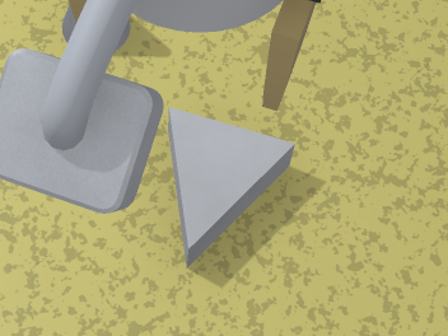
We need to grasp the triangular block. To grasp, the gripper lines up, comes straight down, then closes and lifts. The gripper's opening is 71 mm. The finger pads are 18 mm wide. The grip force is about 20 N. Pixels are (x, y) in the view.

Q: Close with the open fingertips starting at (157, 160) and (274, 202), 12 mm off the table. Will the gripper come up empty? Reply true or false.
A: false
